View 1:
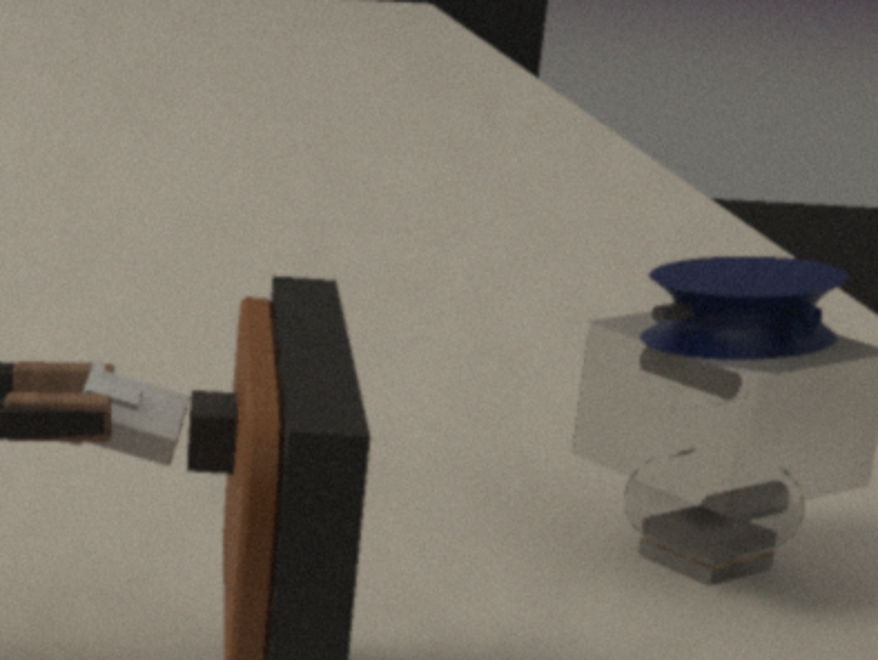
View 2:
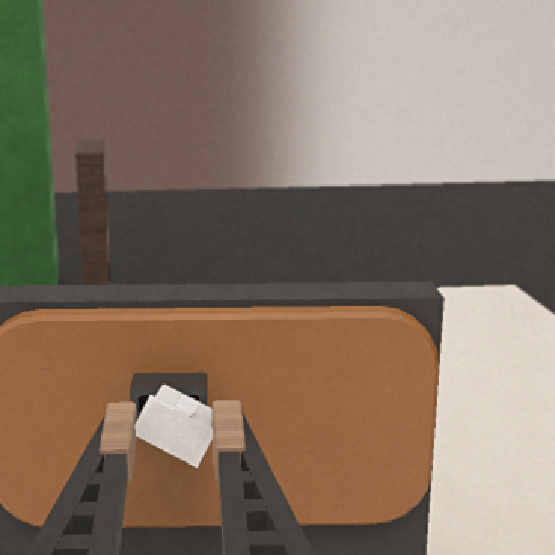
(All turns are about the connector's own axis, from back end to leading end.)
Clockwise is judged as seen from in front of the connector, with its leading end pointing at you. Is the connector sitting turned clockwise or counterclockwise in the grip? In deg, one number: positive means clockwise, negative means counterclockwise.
-28.0
